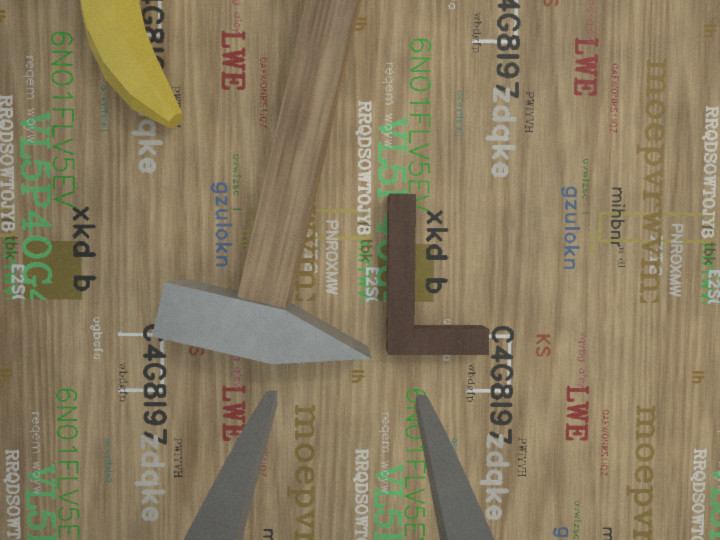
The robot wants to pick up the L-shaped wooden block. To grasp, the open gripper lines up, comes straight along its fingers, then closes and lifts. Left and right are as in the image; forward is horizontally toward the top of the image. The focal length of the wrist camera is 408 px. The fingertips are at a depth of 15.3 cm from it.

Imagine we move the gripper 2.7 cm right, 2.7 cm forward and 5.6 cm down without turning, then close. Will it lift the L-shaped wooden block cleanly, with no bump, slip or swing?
No.

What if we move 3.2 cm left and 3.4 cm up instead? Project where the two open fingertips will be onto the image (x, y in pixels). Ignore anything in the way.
(145, 437) and (325, 442)

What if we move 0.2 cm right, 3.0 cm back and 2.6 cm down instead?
(293, 443) and (411, 446)
